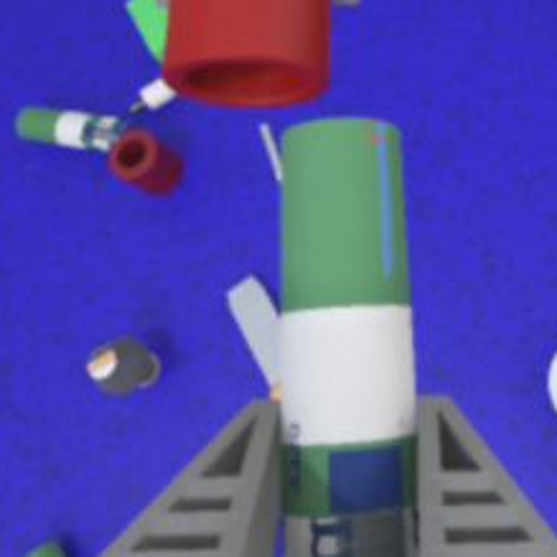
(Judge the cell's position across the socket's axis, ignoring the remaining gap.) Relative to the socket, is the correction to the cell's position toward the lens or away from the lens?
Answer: Away from the lens
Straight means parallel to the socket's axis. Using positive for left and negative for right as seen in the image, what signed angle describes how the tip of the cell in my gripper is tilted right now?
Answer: 2°
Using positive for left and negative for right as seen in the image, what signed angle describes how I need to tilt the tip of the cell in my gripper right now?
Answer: -2°
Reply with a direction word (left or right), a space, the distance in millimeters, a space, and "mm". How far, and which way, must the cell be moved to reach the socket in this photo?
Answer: left 15.1 mm
